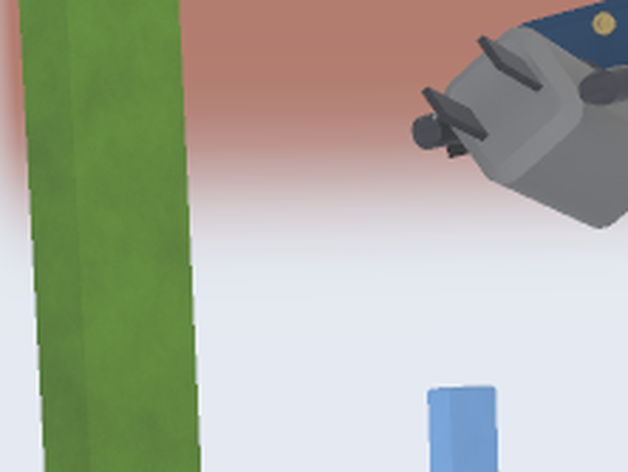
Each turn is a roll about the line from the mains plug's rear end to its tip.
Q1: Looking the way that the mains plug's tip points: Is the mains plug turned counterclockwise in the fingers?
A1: no
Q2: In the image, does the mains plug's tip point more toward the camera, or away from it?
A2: toward
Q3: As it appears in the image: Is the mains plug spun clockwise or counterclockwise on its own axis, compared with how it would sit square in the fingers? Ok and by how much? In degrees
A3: counterclockwise, 28°
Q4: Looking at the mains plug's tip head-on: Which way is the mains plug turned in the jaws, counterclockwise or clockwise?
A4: counterclockwise
